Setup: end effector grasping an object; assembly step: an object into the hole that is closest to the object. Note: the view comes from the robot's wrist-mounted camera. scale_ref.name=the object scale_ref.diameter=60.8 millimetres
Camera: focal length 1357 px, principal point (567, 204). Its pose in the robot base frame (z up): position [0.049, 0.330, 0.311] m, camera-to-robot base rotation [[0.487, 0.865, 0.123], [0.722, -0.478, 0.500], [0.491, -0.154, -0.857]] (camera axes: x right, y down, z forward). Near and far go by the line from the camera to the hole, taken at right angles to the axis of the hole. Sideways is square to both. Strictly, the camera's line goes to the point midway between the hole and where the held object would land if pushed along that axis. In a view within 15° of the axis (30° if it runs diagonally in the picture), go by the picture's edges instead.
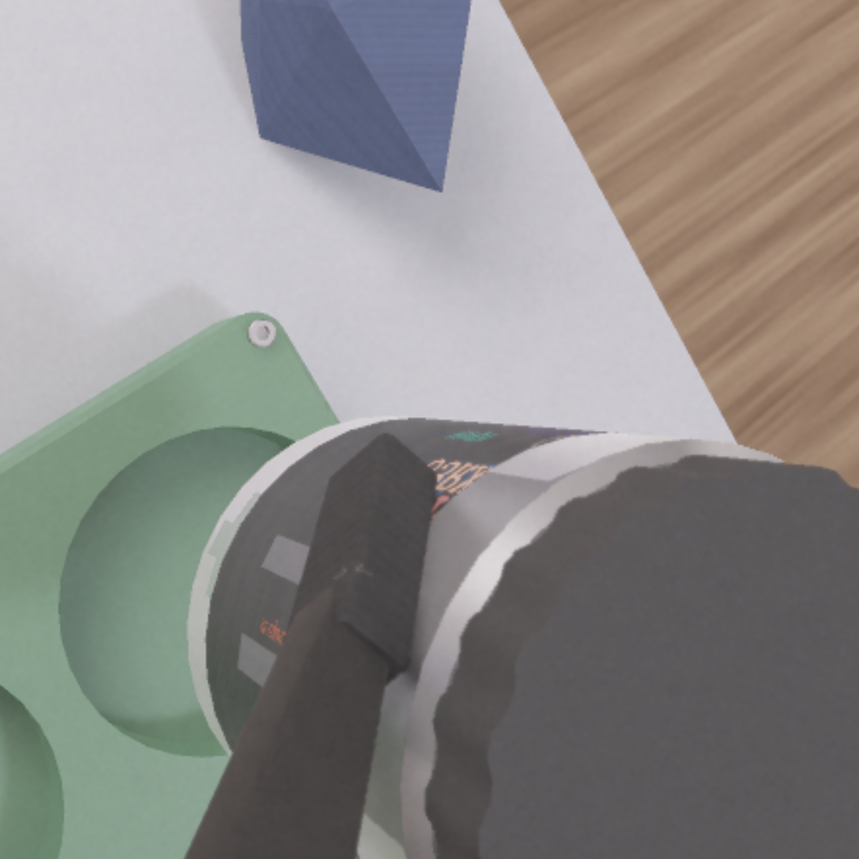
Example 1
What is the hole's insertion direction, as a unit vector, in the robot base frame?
[0.00, 0.00, -1.00]
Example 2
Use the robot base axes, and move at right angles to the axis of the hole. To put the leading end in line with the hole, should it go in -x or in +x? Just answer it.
+x
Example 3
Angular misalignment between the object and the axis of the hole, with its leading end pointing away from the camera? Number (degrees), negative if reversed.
1
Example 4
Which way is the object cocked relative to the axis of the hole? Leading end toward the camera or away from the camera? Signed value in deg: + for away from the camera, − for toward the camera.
1
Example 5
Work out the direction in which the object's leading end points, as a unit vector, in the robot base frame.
[-0.02, 0.06, -1.00]
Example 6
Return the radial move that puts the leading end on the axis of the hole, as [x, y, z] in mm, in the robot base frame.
[1.4, -3.9, 0.0]
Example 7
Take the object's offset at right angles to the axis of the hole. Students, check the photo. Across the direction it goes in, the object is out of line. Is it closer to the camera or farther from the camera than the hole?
Farther
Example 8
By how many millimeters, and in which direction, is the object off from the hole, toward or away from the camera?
1.3 mm away from the camera
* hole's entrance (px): (226, 588)
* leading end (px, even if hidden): (378, 609)
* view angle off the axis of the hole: 17°
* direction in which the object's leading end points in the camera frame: [-0.46, 0.11, 0.88]
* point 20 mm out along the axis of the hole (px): (254, 597)
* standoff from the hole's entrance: 0.0787 m
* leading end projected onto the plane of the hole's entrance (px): (238, 570)
